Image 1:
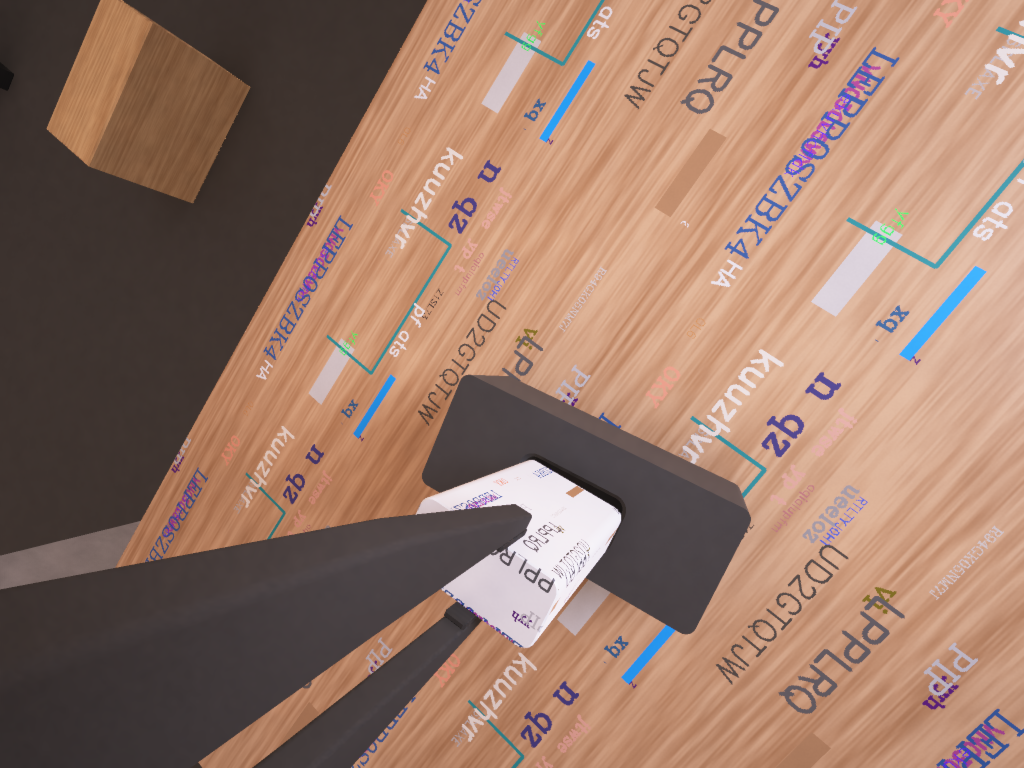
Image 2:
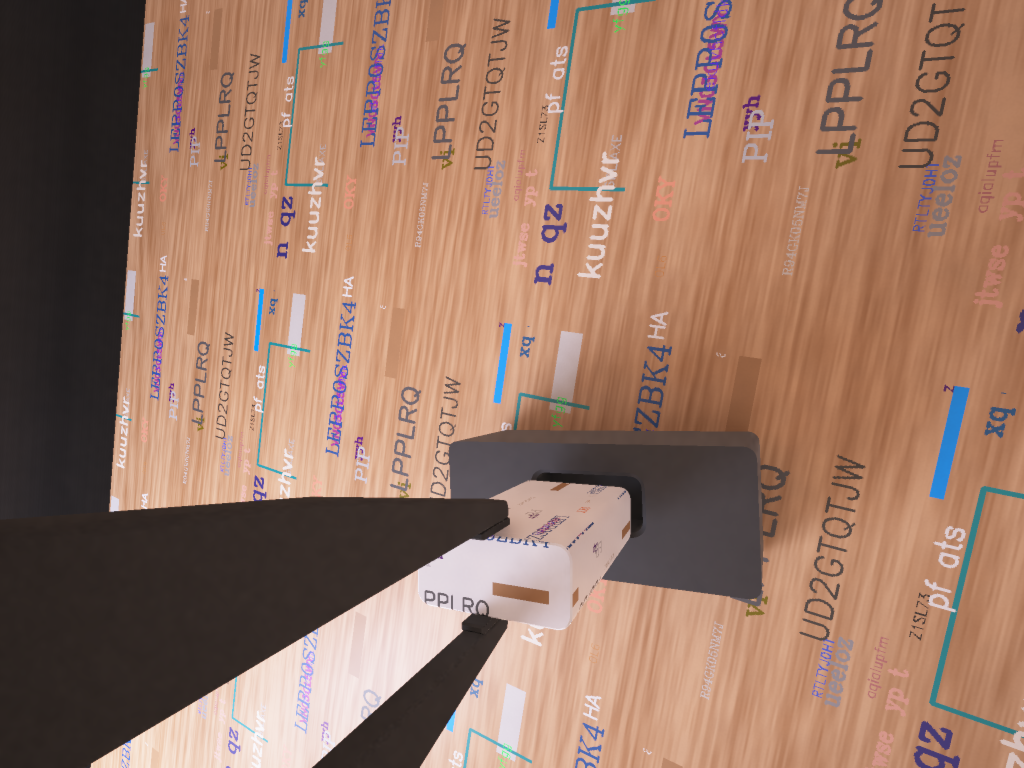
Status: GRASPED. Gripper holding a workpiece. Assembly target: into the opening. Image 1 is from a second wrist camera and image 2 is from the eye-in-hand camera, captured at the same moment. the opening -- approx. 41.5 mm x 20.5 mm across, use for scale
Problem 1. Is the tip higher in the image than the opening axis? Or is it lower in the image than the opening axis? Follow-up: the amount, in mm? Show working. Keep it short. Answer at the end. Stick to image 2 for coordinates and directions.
Tip at (574, 510), opening at (585, 502)
Gap along the axis ≈ 8.8 mm
Pushed straight in, it lands at (581, 504)
Its miss has a component of 2.9 px down in the image
Scale that way ≈ 2.64 px/mm
Offset = 2.9 / 2.64 = 1.1 mm
Final answer: Lower, 1.1 mm
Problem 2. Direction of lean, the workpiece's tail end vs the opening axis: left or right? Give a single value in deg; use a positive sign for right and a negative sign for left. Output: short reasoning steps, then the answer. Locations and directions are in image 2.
Tip at (574, 510)
50 mm back along its center line: (522, 550)
If it were straight, that would be at (513, 554)
The difference has a component of 9.0 px right
At about 3.33 px/mm, that's 9.0 / 3.33 = 2.7 mm
Its tail end leans asin(2.7 / 50) = 3° that way, so its tip points left
Final answer: 3
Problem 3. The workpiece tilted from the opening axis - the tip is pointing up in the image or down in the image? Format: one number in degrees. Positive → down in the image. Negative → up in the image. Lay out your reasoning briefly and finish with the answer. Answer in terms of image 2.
Tip at (574, 510)
50 mm back along its center line: (522, 550)
If it were straight, that would be at (513, 554)
The difference has a component of 4.6 px up in the image
At about 3.6 px/mm, that's 4.6 / 3.6 = 1.3 mm
Its tail end leans asin(1.3 / 50) = 1° that way, so its tip points down in the image
Final answer: 1
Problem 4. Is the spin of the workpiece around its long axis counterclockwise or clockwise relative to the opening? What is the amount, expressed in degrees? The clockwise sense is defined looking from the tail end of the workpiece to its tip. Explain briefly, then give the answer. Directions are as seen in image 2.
Across its tip, its midline runs from (574, 536) to (574, 484)
Matched to the opening, that would run from (574, 536) to (573, 484)
So it's rolled about 2° clockwise
Final answer: Clockwise, 2 degrees
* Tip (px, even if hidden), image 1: (563, 506)
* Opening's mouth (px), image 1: (564, 501)
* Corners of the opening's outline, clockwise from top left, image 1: (527, 453), (625, 504), (602, 553), (507, 499)
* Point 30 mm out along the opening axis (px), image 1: (542, 521)
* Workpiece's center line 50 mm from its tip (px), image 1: (508, 545)
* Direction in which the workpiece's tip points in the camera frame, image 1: [0.39, 0.00, 0.92]
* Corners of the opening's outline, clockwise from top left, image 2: (534, 472), (640, 477), (642, 534), (536, 524)
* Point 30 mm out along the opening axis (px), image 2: (556, 523)
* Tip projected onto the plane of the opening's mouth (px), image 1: (568, 501)
